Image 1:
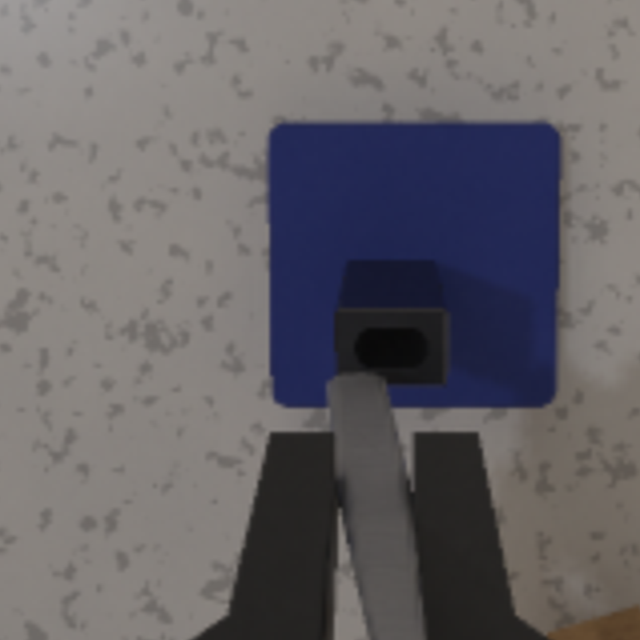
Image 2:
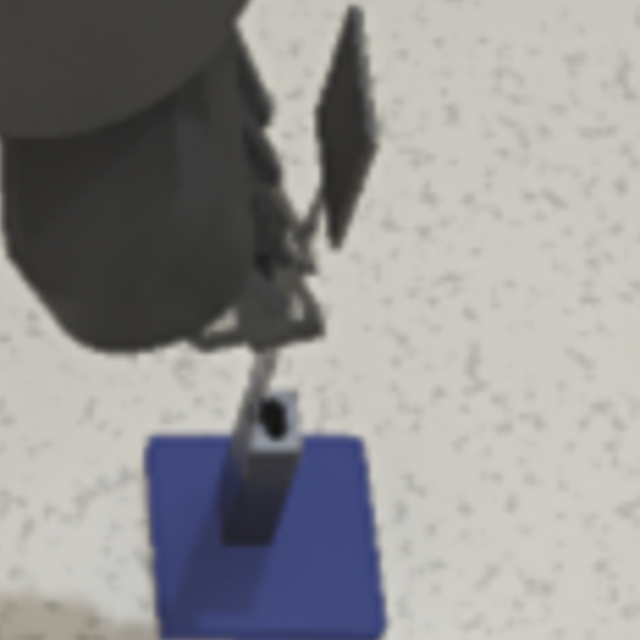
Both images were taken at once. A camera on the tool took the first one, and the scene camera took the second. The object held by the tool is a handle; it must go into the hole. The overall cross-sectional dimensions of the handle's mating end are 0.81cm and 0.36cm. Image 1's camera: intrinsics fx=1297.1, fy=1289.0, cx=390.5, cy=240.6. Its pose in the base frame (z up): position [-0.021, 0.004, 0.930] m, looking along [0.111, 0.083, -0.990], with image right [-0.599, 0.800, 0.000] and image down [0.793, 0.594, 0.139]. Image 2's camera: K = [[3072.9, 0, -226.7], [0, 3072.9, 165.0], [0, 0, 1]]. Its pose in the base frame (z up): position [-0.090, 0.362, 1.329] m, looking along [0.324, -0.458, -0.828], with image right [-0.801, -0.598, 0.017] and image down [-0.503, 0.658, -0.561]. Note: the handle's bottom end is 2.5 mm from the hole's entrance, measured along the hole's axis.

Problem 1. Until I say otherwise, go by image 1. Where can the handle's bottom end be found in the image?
(355, 380)
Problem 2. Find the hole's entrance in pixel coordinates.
(391, 348)
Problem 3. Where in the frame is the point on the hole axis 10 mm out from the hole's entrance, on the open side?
(391, 364)
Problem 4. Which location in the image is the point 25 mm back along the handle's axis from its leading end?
(363, 430)
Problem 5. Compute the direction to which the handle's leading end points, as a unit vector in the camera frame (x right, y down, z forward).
[-0.07, -0.14, 0.99]
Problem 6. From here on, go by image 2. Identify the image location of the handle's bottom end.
(254, 392)
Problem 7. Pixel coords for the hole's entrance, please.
(273, 419)
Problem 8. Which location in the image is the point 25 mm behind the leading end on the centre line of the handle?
(272, 340)
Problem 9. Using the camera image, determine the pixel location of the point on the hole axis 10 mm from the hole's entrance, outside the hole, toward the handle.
(281, 396)
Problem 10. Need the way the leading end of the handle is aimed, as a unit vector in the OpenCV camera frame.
[-0.02, 0.50, 0.86]
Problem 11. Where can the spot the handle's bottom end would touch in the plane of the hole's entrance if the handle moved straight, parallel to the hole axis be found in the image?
(252, 398)
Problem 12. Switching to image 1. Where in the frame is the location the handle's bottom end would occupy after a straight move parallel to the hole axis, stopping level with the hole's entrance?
(356, 376)
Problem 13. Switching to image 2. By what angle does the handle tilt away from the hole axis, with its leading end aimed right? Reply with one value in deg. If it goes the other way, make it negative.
-1
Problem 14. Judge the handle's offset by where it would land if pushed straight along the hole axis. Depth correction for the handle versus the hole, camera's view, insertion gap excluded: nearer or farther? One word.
nearer
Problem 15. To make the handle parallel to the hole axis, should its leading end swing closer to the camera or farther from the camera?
Closer
